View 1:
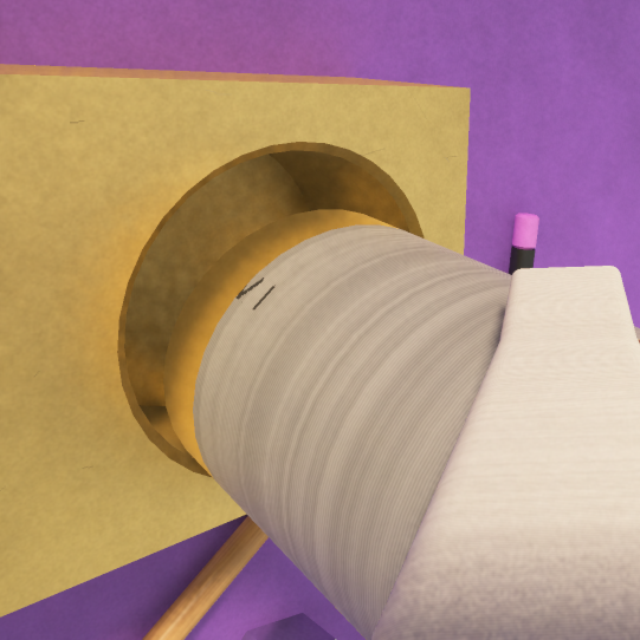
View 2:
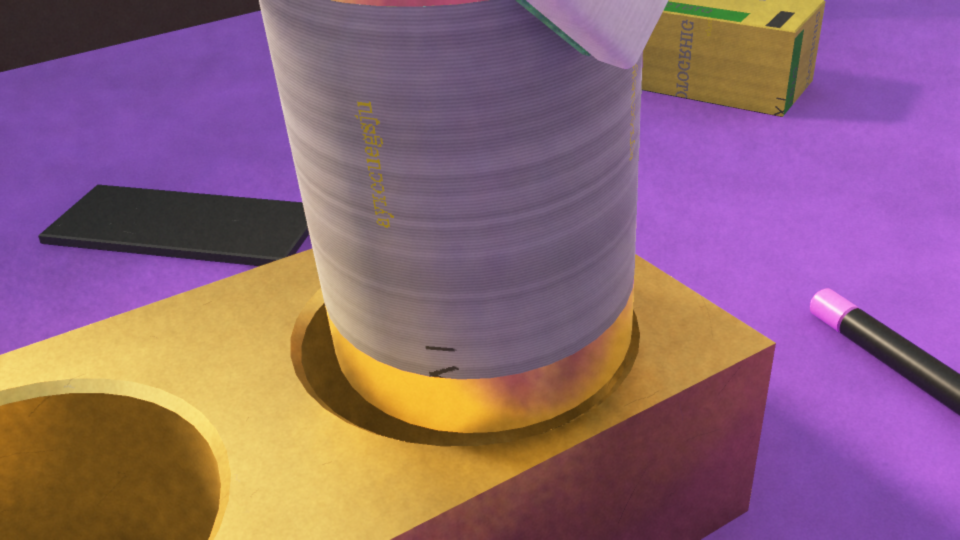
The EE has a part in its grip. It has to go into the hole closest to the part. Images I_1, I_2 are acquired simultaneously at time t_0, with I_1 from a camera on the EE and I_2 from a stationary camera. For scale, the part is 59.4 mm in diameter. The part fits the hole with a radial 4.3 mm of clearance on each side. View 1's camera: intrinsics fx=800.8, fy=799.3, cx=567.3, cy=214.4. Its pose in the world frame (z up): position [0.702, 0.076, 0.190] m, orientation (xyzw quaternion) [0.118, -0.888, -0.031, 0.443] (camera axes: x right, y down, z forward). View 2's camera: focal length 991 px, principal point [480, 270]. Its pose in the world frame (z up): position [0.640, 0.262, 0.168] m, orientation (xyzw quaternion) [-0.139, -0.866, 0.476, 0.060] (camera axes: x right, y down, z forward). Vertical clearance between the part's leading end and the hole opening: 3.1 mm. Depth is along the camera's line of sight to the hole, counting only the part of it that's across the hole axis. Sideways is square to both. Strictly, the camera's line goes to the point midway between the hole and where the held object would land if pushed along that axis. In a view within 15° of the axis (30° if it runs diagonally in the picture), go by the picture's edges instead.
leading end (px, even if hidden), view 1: [308, 344]
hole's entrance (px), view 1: [298, 312]
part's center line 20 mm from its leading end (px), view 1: [360, 379]
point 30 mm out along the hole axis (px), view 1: [391, 349]
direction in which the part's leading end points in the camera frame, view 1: [-0.72, -0.23, 0.66]
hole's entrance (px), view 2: [464, 327]
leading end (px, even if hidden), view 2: [483, 329]
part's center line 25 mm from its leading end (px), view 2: [474, 228]
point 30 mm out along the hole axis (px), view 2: [459, 199]
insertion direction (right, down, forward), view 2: [0.03, 0.84, 0.54]
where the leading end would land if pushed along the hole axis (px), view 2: [483, 341]
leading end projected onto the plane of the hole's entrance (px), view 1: [300, 341]
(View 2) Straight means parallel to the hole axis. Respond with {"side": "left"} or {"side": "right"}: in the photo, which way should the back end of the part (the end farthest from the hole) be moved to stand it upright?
{"side": "right"}
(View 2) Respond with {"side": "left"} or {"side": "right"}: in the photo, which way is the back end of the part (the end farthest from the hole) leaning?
{"side": "left"}
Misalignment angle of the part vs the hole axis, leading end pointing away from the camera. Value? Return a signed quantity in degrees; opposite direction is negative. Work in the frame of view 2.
5.7
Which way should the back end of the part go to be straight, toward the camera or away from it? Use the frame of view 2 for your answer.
Away from the camera, by 5.7°.
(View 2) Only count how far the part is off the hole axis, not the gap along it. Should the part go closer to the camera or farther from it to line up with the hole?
Farther
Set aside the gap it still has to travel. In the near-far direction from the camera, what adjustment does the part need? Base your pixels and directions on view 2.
Move it farther from the camera.
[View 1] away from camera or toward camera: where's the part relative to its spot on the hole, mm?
away from camera, 3.6 mm
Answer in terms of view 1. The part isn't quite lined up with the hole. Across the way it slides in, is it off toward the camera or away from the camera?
away
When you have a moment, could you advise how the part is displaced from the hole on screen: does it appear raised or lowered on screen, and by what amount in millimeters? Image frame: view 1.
Lowered, 5.3 mm
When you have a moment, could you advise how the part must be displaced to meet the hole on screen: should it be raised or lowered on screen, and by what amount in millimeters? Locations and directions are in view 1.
Raised, 5.3 mm
